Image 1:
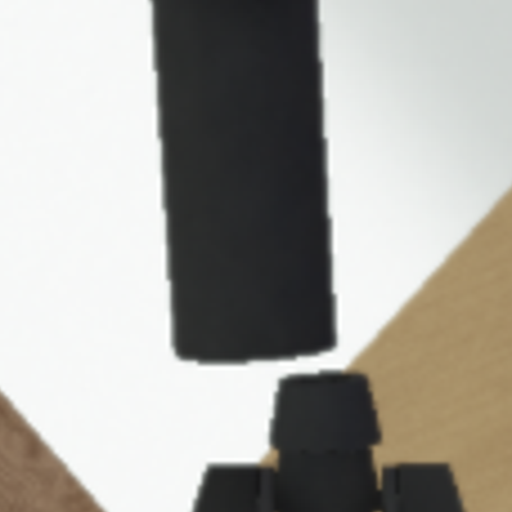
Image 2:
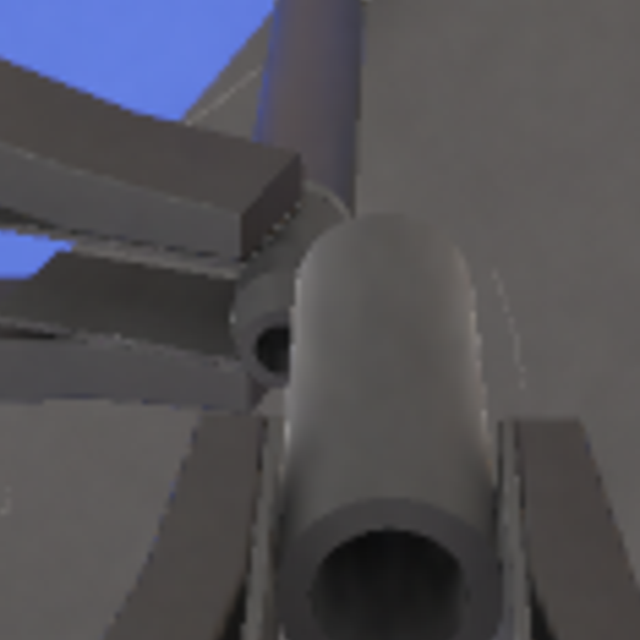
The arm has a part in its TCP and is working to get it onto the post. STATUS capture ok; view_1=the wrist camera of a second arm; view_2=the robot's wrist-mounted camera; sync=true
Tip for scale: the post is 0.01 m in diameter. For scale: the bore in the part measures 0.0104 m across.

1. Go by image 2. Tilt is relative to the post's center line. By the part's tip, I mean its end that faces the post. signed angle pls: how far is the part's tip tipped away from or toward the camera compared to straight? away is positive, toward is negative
+1.8°
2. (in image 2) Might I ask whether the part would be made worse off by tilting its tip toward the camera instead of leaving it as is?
No
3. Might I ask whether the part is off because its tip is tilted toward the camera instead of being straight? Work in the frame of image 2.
No
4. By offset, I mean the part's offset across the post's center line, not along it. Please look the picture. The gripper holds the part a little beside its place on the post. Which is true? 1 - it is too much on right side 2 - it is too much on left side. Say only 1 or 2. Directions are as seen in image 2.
1
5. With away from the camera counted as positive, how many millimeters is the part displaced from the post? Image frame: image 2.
-6.8 mm
